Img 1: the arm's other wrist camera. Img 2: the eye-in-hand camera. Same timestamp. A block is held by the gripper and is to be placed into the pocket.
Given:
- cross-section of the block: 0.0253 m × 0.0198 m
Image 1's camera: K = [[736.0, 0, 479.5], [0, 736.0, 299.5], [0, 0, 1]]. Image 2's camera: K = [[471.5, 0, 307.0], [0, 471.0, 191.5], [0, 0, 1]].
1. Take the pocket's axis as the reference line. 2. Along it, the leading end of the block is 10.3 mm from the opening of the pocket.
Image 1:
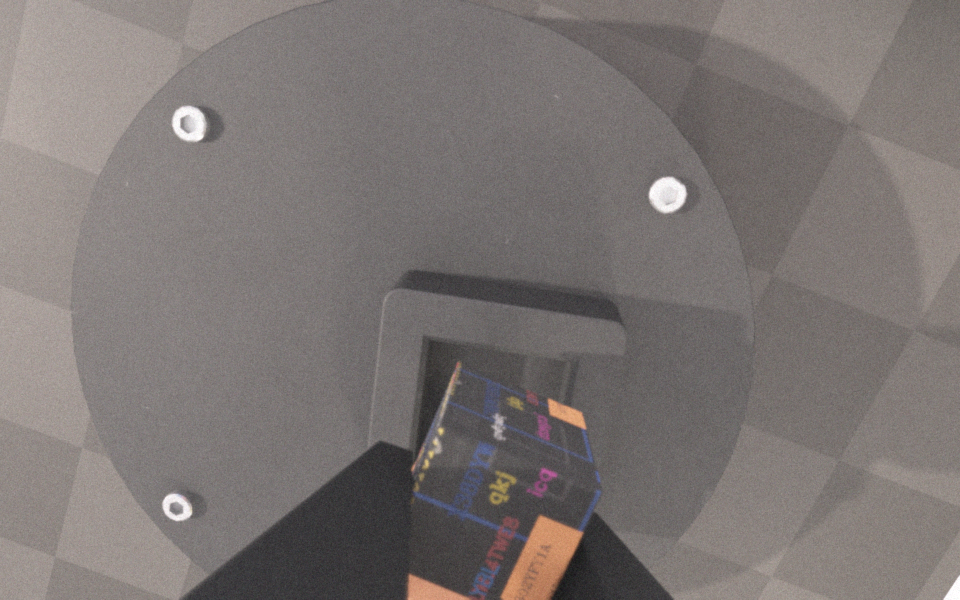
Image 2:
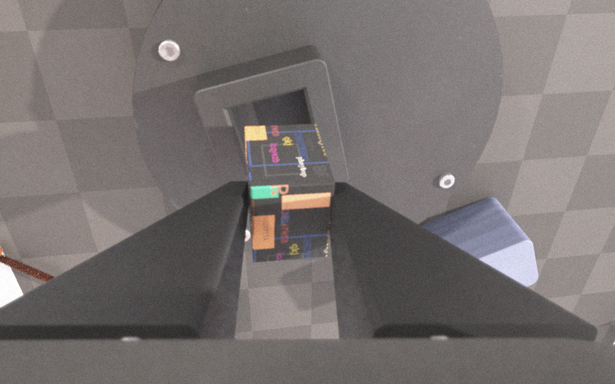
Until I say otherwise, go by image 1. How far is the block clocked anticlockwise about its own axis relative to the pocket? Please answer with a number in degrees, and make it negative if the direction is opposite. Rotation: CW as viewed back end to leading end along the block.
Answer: -14

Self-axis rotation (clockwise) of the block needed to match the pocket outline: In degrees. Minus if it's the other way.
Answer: -14

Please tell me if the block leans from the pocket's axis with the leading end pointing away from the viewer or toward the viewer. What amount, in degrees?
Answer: away, 5°

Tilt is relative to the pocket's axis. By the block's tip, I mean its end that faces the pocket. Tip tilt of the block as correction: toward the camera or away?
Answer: As correction, the tip should be tilted 5° toward the camera.

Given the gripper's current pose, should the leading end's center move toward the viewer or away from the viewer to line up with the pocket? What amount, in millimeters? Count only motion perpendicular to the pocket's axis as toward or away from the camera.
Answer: away, 0.8 mm

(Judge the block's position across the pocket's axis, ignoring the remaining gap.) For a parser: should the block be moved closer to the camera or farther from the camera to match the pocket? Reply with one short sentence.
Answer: It should be moved farther from the camera.

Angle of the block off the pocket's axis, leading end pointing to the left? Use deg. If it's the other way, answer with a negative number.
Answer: 1
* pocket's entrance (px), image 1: (487, 434)
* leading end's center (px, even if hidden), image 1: (487, 459)
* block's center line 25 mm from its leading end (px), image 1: (479, 544)
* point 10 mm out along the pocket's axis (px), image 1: (483, 463)
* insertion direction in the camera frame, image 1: [0.07, -0.26, 0.96]
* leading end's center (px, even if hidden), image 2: (280, 161)
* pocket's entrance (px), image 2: (277, 142)
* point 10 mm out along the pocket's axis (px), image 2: (280, 158)
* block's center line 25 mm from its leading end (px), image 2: (290, 219)
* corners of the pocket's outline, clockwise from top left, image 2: (226, 110), (303, 90), (322, 170), (254, 189)
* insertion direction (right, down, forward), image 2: [-0.15, -0.56, 0.82]
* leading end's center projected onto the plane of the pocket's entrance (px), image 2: (276, 145)
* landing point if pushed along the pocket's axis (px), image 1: (490, 430)
